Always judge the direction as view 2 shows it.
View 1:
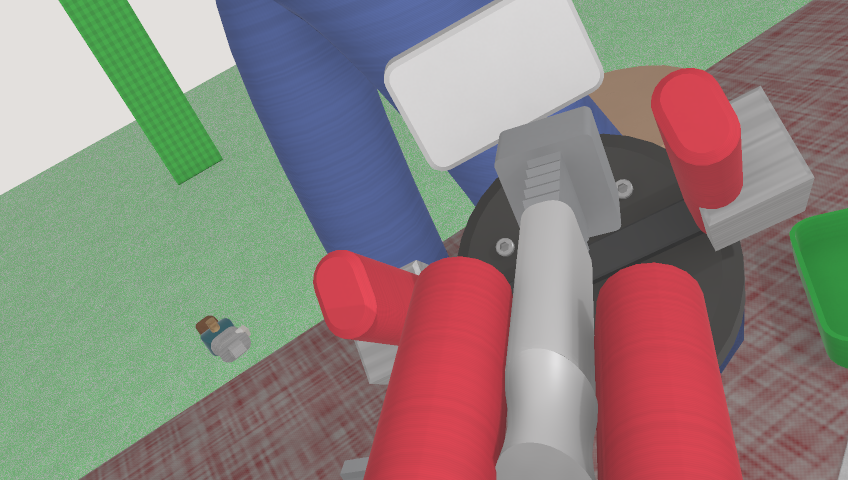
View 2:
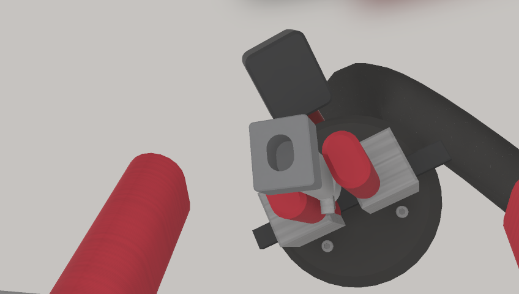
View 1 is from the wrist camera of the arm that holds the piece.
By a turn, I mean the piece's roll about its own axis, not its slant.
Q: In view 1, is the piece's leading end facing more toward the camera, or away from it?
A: Away
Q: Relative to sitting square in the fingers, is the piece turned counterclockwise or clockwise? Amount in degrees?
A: 19 deg clockwise
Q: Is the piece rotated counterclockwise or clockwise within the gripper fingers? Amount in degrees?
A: 19 deg clockwise
